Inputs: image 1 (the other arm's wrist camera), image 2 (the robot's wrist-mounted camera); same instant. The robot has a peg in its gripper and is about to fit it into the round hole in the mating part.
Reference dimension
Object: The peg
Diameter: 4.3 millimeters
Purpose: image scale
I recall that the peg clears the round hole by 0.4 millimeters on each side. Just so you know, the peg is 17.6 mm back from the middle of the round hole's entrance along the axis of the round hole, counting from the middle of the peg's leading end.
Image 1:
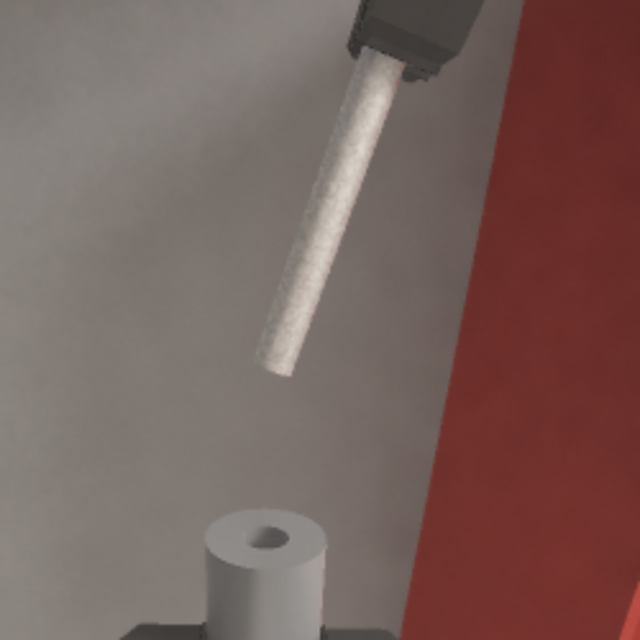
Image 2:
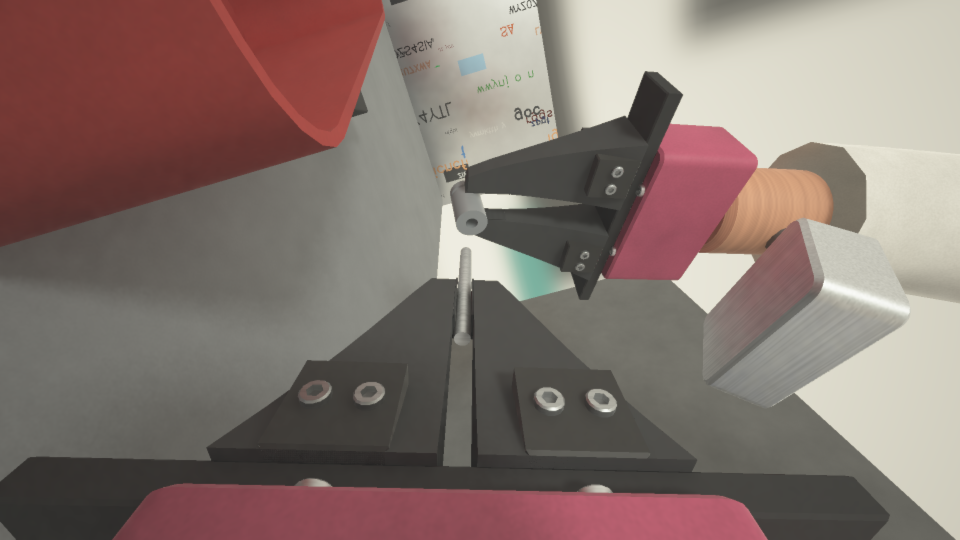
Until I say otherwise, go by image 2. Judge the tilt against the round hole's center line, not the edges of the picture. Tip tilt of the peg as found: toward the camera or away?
As found, the tip is tilted 21° away from the camera.

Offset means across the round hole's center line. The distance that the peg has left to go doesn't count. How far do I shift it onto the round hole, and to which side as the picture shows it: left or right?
4.8 mm to the right

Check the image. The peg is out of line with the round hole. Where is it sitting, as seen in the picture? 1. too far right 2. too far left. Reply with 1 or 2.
2

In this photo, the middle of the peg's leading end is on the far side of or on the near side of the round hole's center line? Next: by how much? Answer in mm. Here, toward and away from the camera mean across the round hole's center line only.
Near side, 1.4 mm

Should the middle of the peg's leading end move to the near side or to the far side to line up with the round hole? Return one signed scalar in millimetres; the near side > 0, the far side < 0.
-1.4

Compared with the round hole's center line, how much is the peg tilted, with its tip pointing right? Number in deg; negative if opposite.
5

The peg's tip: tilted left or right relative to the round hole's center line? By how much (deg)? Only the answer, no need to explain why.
Right, 5 degrees
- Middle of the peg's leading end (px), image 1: (271, 367)
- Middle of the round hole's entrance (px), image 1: (265, 537)
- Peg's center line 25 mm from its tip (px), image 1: (362, 115)
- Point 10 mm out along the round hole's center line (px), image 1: (267, 454)
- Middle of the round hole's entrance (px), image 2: (471, 223)
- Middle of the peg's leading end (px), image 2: (466, 252)
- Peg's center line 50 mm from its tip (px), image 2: (462, 330)
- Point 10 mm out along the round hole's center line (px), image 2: (475, 239)
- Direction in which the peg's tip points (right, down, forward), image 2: [-0.01, -0.44, 0.90]
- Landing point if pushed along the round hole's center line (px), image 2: (460, 223)
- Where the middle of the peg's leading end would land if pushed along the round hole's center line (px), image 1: (268, 515)

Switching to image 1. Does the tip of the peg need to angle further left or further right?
Further right

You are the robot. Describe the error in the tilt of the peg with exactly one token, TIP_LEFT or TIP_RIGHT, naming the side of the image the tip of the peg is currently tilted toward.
TIP_LEFT
